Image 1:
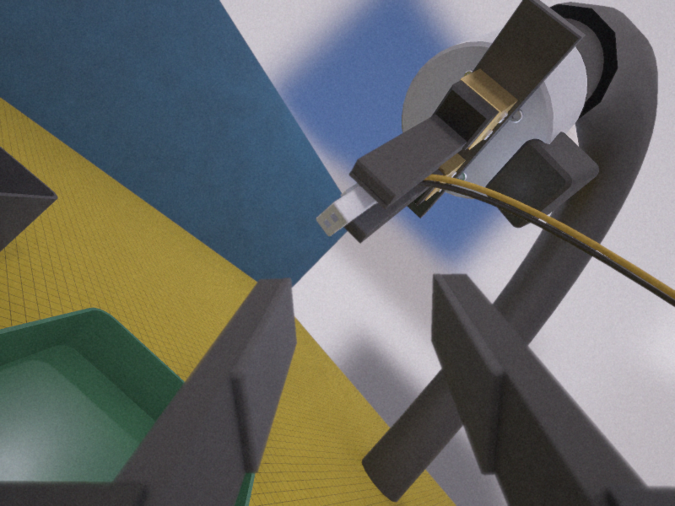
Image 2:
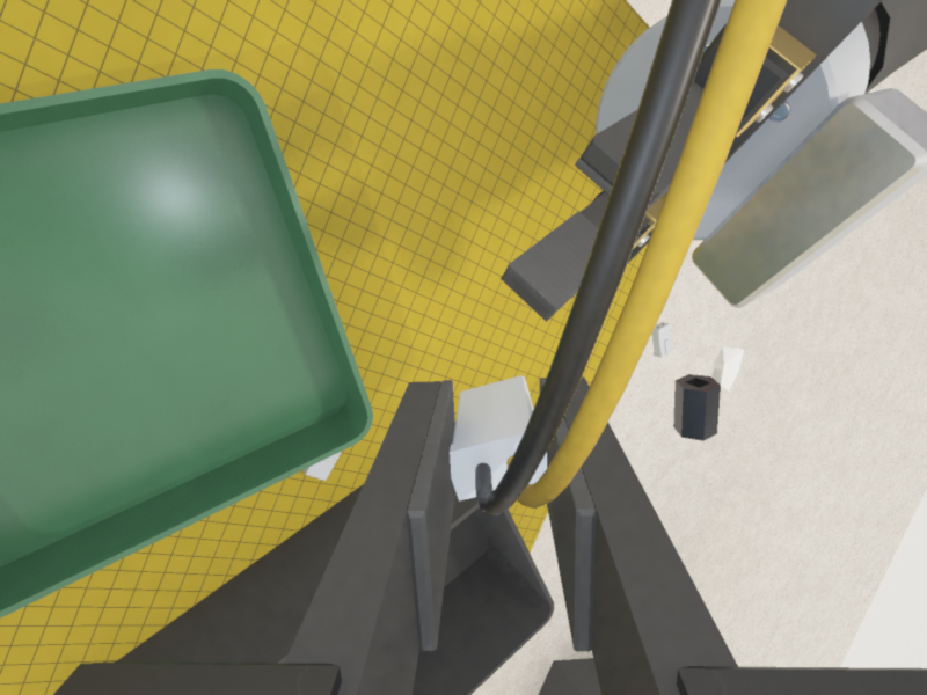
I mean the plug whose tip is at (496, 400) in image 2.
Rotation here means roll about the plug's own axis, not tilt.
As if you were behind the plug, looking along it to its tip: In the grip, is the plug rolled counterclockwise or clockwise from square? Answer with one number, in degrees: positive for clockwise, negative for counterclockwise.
-14
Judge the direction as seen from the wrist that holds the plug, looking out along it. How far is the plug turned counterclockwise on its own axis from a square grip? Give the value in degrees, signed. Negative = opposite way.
14
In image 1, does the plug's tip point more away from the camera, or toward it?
Toward
